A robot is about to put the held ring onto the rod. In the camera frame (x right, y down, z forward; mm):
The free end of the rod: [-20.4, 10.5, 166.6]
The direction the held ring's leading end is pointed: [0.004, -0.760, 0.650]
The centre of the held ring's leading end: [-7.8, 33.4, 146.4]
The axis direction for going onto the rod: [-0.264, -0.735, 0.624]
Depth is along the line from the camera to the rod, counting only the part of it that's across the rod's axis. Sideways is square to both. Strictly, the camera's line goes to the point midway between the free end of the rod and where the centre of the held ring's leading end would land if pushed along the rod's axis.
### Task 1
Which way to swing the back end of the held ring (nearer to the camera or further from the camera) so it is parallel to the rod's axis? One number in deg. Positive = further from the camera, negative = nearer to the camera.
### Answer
1.2
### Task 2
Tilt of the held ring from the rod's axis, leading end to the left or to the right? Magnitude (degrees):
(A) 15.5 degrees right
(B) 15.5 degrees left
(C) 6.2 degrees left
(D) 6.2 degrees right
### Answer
A
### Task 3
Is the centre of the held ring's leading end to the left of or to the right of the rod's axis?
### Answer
Right
